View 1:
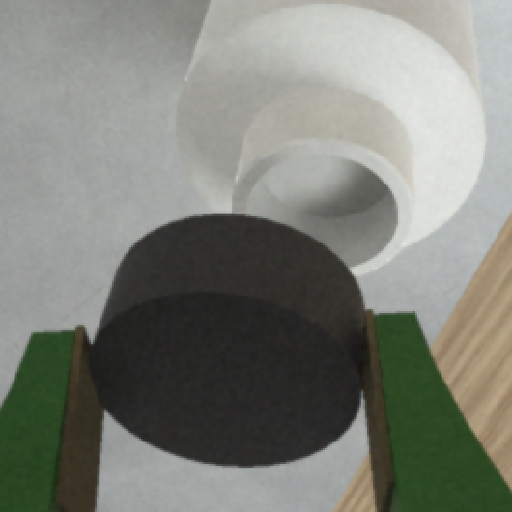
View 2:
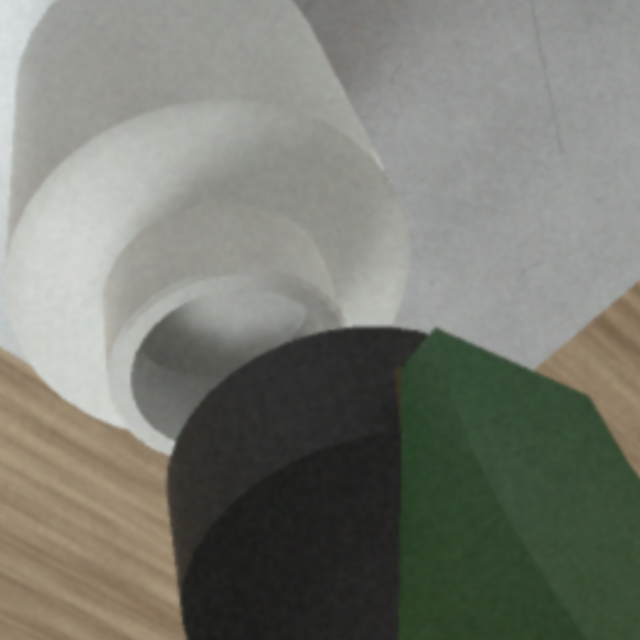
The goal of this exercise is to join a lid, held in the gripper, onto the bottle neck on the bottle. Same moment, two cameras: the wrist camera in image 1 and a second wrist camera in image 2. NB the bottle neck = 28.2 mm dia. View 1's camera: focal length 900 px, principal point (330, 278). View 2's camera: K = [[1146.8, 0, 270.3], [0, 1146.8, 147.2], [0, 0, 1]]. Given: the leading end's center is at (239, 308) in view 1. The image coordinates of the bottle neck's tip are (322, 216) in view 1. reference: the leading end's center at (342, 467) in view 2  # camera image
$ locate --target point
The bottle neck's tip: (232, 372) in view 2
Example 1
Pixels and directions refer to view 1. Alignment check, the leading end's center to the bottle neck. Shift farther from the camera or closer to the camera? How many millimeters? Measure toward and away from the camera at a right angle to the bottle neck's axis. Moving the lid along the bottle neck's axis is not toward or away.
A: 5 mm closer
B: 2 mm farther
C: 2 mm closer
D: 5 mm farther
B
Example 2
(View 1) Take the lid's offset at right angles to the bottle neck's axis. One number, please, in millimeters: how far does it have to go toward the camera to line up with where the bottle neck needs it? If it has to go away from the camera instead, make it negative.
-2 mm
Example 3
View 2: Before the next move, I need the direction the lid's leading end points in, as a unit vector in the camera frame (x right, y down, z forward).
[-0.17, -0.47, 0.86]
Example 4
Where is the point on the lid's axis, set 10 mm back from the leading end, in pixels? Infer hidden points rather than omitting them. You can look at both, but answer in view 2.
(368, 549)
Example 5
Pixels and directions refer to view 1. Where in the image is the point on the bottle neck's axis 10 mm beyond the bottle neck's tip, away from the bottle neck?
(318, 260)
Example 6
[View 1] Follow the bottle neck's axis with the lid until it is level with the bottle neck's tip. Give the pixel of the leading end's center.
(259, 197)
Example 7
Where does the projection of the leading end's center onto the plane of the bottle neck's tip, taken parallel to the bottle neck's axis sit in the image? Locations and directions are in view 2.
(296, 317)
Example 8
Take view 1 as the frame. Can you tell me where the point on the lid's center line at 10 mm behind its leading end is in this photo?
(229, 366)
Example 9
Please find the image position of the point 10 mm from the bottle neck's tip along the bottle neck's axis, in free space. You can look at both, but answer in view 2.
(246, 433)
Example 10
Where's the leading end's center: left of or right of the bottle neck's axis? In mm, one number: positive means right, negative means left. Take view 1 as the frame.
-10
